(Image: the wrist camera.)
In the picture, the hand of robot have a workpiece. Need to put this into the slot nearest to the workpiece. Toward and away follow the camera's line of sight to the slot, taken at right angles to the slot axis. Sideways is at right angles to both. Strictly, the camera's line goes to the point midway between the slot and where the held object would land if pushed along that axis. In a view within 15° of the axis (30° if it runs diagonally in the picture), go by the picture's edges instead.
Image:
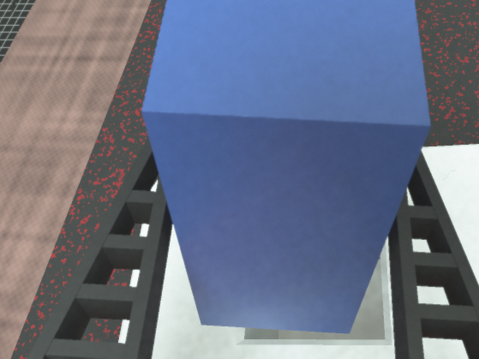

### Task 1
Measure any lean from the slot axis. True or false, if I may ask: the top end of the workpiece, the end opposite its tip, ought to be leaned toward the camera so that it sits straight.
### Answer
False
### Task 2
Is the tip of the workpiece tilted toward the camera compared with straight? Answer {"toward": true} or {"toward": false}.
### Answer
{"toward": false}
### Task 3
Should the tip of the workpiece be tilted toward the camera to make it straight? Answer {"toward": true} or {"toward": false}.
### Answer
{"toward": true}
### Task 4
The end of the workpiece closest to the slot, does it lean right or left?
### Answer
It leans left.
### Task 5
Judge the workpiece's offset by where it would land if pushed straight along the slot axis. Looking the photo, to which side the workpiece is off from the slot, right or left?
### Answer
Left
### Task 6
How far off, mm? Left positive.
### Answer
5.9 mm
